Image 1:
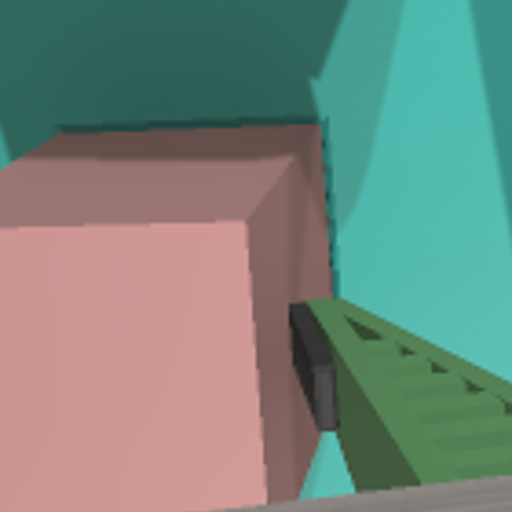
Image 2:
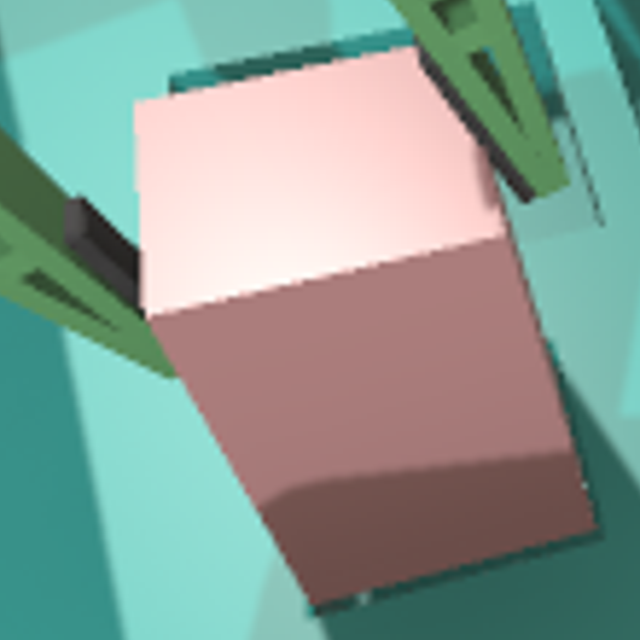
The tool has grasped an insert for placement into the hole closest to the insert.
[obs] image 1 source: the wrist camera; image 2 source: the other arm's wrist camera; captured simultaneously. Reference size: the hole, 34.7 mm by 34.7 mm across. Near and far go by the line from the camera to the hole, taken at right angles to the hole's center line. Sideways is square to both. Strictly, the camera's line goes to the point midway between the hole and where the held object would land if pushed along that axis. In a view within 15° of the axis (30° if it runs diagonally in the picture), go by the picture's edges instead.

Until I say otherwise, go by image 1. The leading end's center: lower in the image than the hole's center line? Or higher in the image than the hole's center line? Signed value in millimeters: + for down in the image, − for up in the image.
0.0
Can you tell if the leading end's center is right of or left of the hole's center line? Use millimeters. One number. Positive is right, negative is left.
0.0
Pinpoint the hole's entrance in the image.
[199, 258]
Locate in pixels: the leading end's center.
[197, 260]
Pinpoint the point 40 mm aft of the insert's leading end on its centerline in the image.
[109, 369]
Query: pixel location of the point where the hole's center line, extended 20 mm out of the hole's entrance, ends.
[160, 305]
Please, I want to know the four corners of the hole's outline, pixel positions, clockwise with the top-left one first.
[59, 131], [322, 121], [340, 386], [82, 388]
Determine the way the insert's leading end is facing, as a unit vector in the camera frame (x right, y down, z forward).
[0.17, -0.11, 0.98]
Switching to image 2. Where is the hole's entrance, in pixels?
[439, 470]
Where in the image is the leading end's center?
[436, 464]
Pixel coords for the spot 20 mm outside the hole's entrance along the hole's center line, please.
[394, 362]
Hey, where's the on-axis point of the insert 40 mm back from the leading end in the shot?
[337, 225]
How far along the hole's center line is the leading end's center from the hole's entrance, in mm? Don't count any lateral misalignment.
1.3 mm
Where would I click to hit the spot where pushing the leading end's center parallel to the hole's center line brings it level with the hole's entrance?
[438, 470]
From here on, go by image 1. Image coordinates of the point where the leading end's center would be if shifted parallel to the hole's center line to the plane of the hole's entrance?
[199, 258]
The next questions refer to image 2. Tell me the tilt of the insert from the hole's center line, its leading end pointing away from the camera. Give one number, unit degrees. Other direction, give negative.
0.0
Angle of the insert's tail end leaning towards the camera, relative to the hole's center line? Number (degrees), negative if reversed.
0.0
